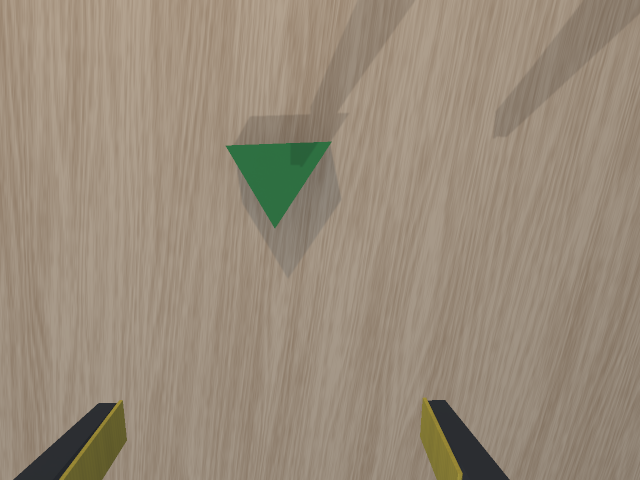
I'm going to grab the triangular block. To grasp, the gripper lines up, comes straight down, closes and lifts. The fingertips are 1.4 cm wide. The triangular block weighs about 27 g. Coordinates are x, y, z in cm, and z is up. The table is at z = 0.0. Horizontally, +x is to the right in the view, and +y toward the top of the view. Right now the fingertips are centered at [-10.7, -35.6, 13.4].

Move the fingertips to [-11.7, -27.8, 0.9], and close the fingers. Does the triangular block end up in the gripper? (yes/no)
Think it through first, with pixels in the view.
Open fingertips: [190, 155] and [351, 157]
Their height above the table: 0.9 cm
Way in: clear.
The fingers overlap it by 1.4 cm from their tips.
Width at the pads: 5.3 cm
Once gripped, the pads press on it about 15° from head-on.
Weight: about 27 g
Center of mass: [278, 171], 1.1 cm horizontally from the middle of where it's gripped
The pads can hold that.
Answer: yes
